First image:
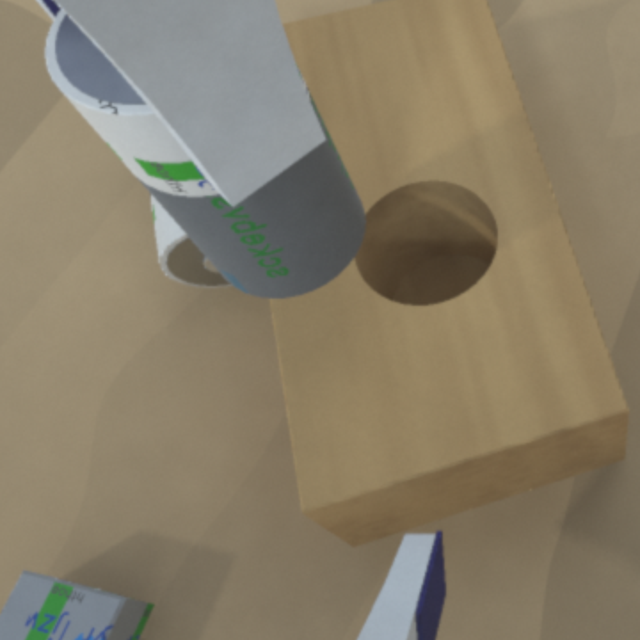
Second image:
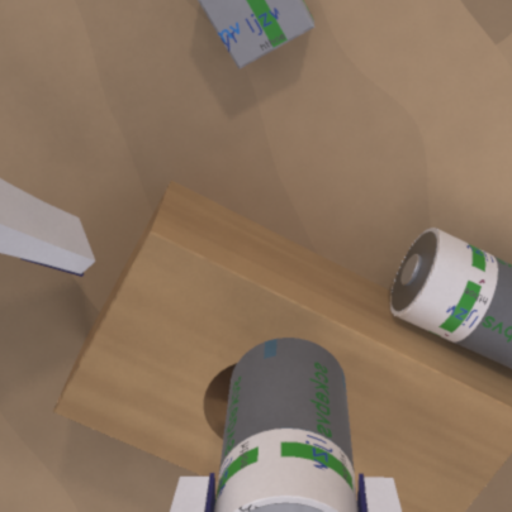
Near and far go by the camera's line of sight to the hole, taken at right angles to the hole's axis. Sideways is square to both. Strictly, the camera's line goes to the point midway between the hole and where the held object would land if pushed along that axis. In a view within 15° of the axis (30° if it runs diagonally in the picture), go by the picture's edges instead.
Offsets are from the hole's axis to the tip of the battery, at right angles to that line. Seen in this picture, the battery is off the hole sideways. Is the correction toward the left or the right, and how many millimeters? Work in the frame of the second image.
Toward the left, 6.9 mm
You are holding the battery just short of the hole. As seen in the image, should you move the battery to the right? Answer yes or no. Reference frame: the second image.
No
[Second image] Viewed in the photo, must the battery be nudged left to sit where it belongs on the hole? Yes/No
Yes
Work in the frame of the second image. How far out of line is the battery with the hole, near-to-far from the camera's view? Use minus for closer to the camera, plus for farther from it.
-19.9 mm
